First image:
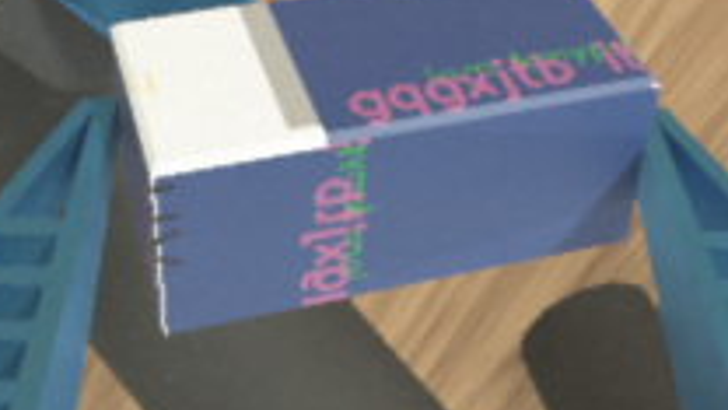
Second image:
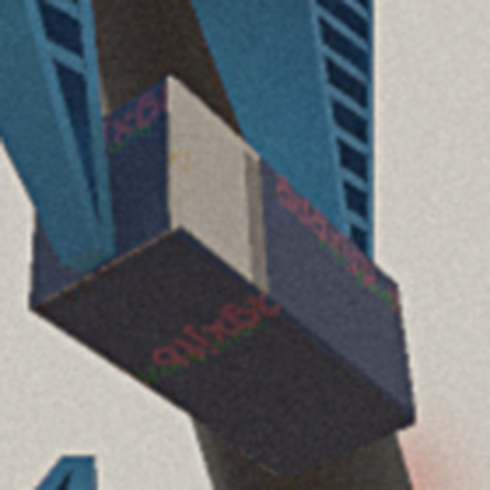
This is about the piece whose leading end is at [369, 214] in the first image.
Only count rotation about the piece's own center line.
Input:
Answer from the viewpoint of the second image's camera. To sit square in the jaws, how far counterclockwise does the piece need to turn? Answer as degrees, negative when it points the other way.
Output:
17
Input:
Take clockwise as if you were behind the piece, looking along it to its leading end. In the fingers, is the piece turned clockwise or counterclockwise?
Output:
Counterclockwise
